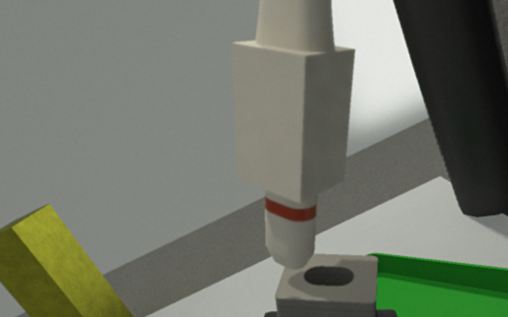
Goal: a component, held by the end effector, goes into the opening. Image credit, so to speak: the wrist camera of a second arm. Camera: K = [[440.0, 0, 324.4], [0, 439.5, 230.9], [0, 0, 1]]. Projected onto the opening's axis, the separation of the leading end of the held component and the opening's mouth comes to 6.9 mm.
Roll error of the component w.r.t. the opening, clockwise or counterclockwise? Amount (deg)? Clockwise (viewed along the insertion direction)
29 degrees clockwise

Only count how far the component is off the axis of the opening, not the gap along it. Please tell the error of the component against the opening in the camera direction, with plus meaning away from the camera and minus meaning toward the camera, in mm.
-1 mm

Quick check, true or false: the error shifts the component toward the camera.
True

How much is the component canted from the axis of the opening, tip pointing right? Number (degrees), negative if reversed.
-6

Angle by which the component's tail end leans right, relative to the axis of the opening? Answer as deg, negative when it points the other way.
+6

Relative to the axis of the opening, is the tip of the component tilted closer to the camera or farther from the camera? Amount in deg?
1 degree closer

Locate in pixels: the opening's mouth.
[328, 275]

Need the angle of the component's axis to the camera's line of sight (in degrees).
56

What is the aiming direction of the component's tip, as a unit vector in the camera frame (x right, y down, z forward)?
[-0.06, 0.87, 0.50]

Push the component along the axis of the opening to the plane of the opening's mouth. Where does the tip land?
[291, 281]

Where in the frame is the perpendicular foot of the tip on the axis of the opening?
[328, 254]
